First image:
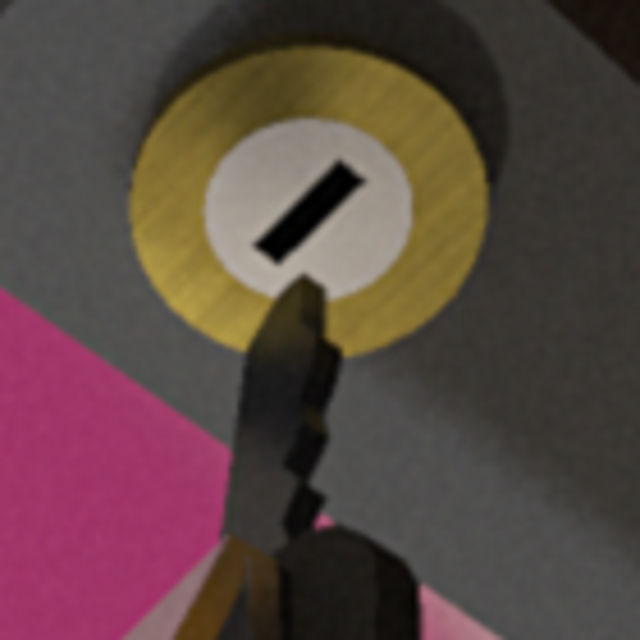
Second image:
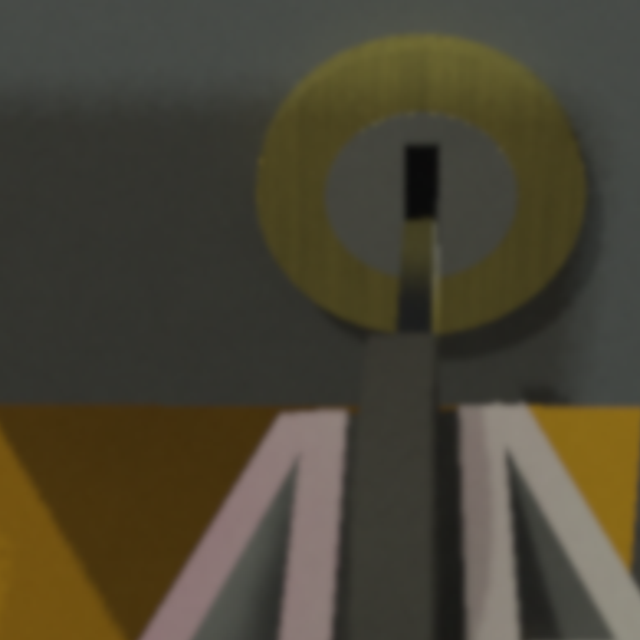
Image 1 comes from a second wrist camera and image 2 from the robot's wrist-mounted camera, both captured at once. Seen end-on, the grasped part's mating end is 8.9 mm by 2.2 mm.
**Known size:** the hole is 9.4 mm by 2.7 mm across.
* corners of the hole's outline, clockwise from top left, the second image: (404, 143), (440, 143), (437, 249), (402, 248)
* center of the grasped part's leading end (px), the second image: (422, 261)
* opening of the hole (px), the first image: (308, 213)
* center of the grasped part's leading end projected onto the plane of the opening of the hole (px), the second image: (422, 188)
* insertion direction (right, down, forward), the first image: [0.00, -0.64, 0.77]
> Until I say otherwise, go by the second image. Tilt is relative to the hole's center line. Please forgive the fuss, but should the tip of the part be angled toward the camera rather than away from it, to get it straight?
Yes
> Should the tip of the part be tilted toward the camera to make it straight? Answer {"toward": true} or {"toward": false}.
{"toward": true}
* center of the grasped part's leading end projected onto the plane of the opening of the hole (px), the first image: (300, 220)
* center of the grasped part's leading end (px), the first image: (302, 291)
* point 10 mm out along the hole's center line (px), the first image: (311, 288)
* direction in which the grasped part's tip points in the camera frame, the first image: [0.09, -0.74, 0.67]
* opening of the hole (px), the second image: (421, 197)
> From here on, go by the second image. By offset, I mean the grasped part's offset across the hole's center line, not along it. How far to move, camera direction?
0.8 mm away from the camera.
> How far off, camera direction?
0.8 mm too close to the camera.
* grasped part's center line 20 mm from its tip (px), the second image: (415, 412)
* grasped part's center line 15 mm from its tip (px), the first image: (284, 446)
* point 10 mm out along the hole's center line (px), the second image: (421, 275)
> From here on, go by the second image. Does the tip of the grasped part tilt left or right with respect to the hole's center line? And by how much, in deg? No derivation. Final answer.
1° right
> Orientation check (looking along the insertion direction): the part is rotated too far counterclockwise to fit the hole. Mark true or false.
True
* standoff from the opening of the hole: 9.5 mm
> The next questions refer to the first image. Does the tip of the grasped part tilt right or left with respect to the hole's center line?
right
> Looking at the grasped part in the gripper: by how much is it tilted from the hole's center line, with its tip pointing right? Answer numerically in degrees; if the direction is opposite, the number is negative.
6
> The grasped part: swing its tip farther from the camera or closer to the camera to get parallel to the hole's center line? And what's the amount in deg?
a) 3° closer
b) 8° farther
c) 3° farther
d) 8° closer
b
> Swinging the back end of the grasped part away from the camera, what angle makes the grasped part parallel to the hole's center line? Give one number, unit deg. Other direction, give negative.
-8
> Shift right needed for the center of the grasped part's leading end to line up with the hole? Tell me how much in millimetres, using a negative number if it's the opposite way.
0.6
